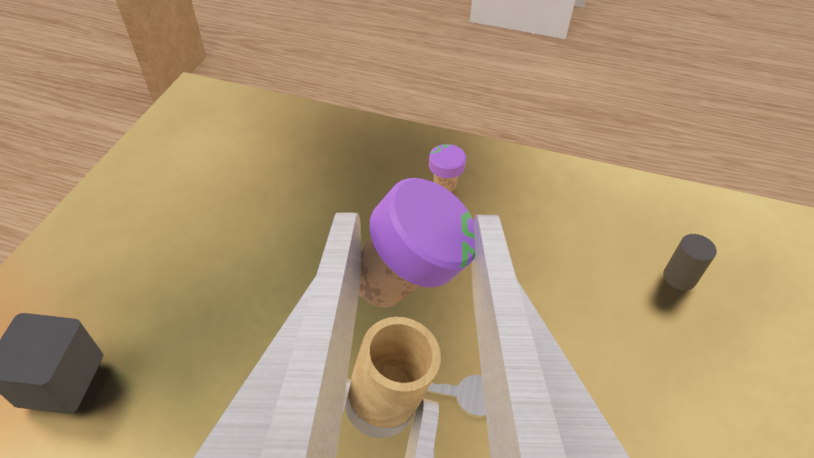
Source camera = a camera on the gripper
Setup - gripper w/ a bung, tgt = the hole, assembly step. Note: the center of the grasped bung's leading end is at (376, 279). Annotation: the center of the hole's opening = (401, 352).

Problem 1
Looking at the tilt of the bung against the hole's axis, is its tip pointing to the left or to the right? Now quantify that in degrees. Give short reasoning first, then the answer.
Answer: Tip at (376, 279)
20 mm back along its center line: (419, 237)
If it were straight, that would be at (390, 231)
The difference has a component of 28.3 px to the right
At about 4.38 px/mm, that's 28.3 / 4.38 = 6.5 mm
Its rear end leans asin(6.5 / 20) = 19° that way, so its tip points to the left
Answer: left, 19°
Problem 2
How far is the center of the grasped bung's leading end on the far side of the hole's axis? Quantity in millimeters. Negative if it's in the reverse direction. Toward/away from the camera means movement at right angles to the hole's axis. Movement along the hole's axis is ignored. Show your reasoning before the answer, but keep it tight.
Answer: Tip at (376, 279), hole at (401, 352)
Gap along the axis ≈ 23.7 mm
Pushed straight in, it lands at (363, 325)
Its miss has a component of 12.2 px further from the camera
Scale that way ≈ 3.17 px/mm
Offset = 12.2 / 3.17 = 3.8 mm
Answer: 3.8
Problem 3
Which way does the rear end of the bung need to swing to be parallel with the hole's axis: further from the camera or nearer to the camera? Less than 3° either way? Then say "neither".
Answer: nearer
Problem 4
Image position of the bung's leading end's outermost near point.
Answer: (368, 302)
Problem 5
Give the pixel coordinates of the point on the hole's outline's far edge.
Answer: (410, 326)
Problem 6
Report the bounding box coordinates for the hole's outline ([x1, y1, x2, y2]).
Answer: [369, 324, 432, 382]
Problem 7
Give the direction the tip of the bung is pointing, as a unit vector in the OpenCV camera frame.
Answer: [-0.52, 0.54, 0.66]
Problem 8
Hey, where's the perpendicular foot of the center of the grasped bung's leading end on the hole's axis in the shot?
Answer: (419, 309)
